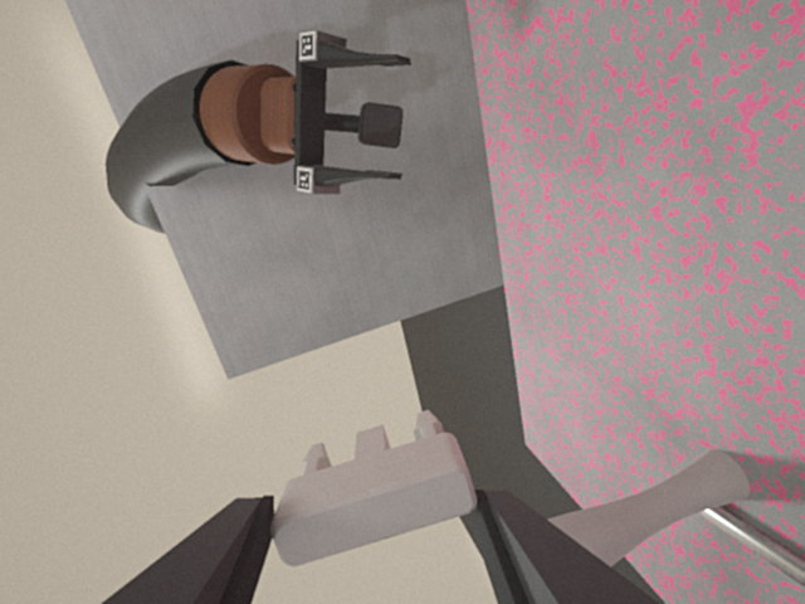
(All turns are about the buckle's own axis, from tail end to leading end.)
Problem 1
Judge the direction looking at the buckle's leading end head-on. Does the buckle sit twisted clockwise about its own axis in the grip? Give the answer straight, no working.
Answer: yes
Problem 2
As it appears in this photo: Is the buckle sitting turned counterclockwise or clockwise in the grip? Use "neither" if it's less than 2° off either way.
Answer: counterclockwise
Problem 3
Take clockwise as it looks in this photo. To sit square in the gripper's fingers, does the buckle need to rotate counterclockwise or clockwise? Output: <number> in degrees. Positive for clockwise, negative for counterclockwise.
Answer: 17
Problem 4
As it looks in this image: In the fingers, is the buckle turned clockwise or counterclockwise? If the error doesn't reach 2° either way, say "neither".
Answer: counterclockwise
